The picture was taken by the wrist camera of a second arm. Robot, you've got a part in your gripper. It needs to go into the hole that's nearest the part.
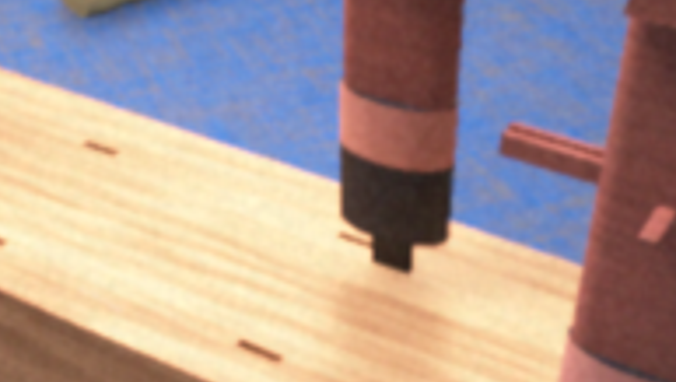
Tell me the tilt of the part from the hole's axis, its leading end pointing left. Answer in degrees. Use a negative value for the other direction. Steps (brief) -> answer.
Leading end at [391, 266]
30 mm back along its center line: [401, 29]
If it were straight, that would be at [411, 20]
The difference has a component of 9.4 px left
At about 10.64 px/mm, that's 9.4 / 10.64 = 0.9 mm
Its tail end leans asin(0.9 / 30) = 2° that way, so its leading end points right
Final answer: -2

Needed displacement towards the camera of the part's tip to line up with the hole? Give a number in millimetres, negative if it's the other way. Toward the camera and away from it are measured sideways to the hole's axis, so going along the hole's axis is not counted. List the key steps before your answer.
Leading end at [391, 266], hole at [359, 241]
Gap along the axis ≈ 1.0 mm
Pushed straight in, it lands at [390, 274]
Its miss has a component of 30.6 px towards the camera
Scale that way ≈ 5.55 px/mm
Offset = 30.6 / 5.55 = 5.5 mm
Final answer: -5.5

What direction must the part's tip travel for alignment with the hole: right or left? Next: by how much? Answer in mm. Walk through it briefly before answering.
Leading end at [391, 266], hole at [359, 241]
Gap along the axis ≈ 1.0 mm
Pushed straight in, it lands at [390, 274]
Its miss has a component of 33.8 px right
Scale that way ≈ 9.12 px/mm
Offset = 33.8 / 9.12 = 3.7 mm
Final answer: left, 3.7 mm

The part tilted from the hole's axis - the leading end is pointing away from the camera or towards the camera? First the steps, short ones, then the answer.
Leading end at [391, 266]
30 mm back along its center line: [401, 29]
If it were straight, that would be at [411, 20]
The difference has a component of 8.7 px towards the camera
At about 5.01 px/mm, that's 8.7 / 5.01 = 1.7 mm
Its tail end leans asin(1.7 / 30) = 3° that way, so its leading end points away from the camera
Final answer: away
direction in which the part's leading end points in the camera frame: [0.07, 0.78, 0.63]
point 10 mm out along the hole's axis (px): [364, 167]
